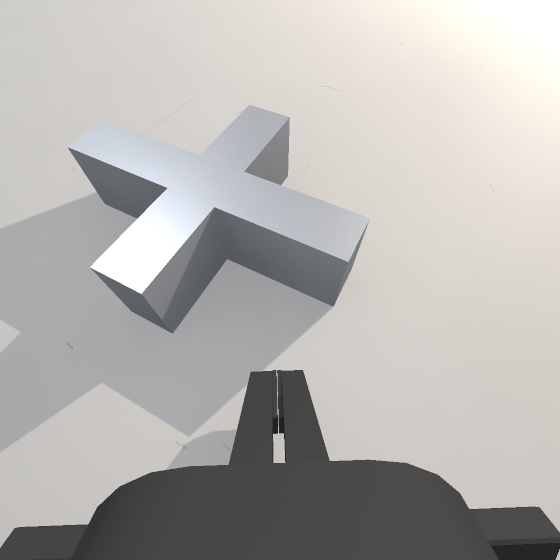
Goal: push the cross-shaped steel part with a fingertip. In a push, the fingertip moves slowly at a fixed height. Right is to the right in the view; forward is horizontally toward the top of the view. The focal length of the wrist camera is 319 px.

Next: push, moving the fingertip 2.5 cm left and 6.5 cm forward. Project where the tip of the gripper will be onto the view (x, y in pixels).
[220, 227]

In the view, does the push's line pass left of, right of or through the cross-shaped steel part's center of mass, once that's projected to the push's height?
Through it

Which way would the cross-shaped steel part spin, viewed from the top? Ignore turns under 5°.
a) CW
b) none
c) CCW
b
